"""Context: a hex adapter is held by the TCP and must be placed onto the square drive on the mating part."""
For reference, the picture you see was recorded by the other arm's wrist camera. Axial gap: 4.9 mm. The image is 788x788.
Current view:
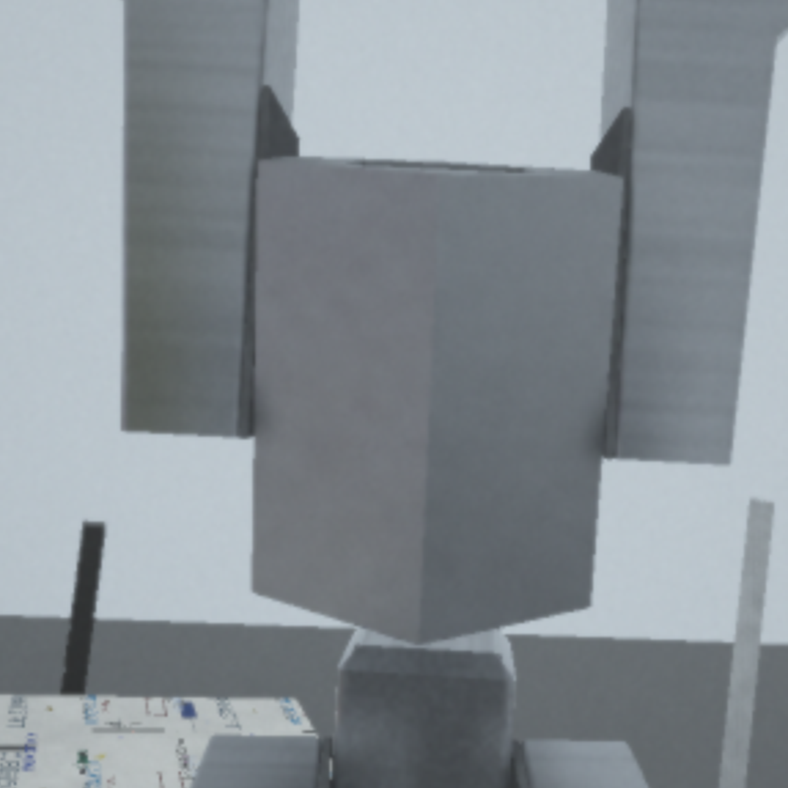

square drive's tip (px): (430,633)
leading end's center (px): (423,564)
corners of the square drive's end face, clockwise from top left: (368,615), (497,622), (501,654), (354,645)
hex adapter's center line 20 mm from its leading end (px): (435,312)
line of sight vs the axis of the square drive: 77°
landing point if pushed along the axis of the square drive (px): (420,627)
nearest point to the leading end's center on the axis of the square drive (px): (434,568)

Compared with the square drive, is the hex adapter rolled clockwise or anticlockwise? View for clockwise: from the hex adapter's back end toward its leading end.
anticlockwise

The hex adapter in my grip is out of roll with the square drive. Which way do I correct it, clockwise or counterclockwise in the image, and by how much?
Clockwise, by 2°.

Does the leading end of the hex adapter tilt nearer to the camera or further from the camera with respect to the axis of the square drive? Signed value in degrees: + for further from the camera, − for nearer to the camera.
13

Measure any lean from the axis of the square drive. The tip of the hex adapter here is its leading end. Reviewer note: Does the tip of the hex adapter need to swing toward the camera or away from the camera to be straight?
The tip needs to swing 13° toward the camera.

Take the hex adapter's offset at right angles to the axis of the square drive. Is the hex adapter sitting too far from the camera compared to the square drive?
Yes

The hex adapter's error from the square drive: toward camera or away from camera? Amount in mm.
Away from camera, 2 mm.

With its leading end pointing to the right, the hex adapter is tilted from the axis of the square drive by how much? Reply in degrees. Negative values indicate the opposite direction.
1

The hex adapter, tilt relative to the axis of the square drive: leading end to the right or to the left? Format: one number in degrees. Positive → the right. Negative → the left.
1
